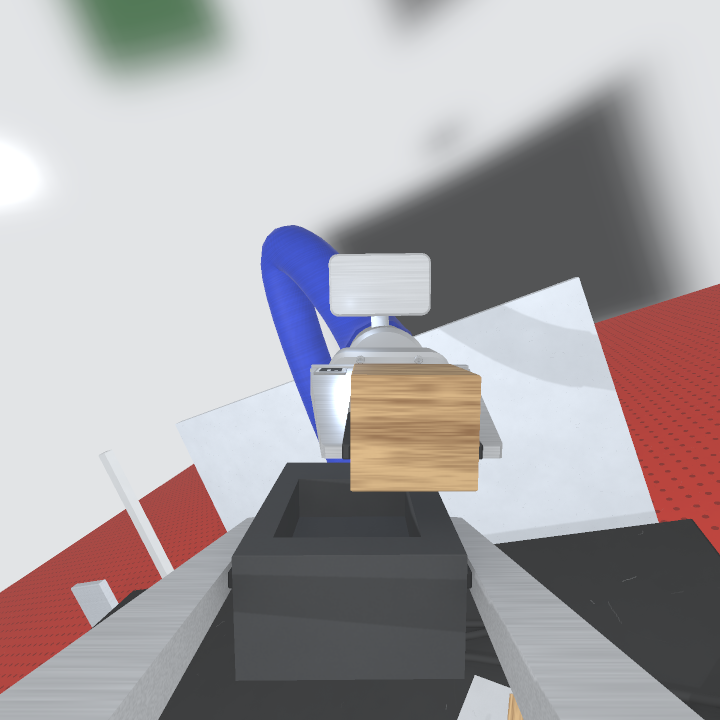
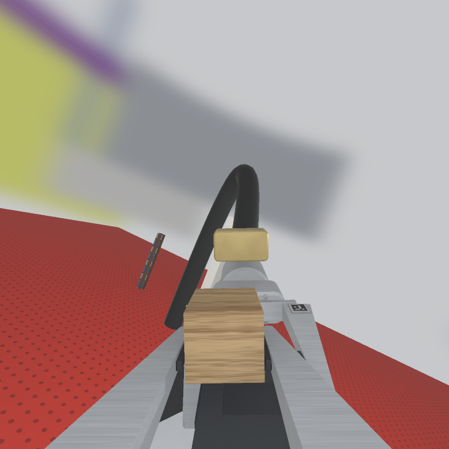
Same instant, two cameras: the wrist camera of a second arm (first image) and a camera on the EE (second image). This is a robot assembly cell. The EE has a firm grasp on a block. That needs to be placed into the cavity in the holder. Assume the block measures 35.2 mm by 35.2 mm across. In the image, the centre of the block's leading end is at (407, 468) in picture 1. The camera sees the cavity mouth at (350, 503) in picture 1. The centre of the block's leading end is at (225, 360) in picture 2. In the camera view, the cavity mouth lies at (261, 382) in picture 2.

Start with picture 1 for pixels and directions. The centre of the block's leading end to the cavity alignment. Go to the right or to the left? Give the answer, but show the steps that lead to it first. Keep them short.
Leading end at (407, 468), cavity at (350, 503)
Gap along the axis ≈ 11.7 mm
Pushed straight in, it lands at (406, 503)
Its miss has a component of 56.7 px to the right
Scale that way ≈ 3.07 px/mm
Offset = 56.7 / 3.07 = 18.5 mm
Final answer: Left
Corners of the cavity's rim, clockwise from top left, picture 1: (298, 479), (405, 478), (421, 536), (273, 537)
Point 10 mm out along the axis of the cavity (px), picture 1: (350, 473)
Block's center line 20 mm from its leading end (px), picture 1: (407, 407)
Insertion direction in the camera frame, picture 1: [0.00, 1.00, 0.09]
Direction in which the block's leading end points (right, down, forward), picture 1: [0.00, 1.00, 0.09]
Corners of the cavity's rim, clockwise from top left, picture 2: (224, 359), (291, 358), (314, 414), (221, 415)
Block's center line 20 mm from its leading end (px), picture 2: (225, 322)
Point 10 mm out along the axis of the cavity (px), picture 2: (261, 363)
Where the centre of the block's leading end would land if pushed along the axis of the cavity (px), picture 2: (226, 382)

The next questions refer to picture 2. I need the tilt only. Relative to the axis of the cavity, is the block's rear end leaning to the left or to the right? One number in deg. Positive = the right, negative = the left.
0

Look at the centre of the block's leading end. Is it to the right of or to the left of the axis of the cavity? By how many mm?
18.5 mm left
